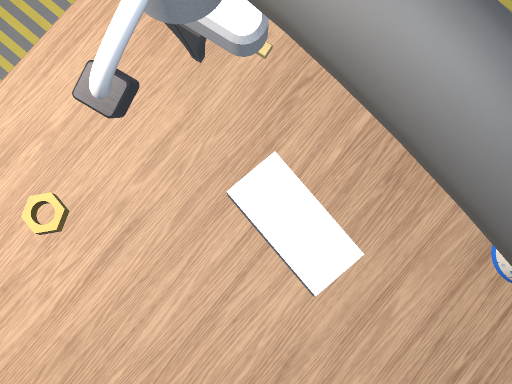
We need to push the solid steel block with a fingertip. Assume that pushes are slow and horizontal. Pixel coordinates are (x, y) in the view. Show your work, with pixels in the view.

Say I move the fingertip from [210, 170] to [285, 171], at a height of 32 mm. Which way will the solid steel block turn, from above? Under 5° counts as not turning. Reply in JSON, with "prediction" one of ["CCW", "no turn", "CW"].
Center of mass: [294, 224]
Looking along the push, its line passes 52 mm left of the center of mass.
Pushing on the left turns it clockwise.
Answer: {"prediction": "CW"}
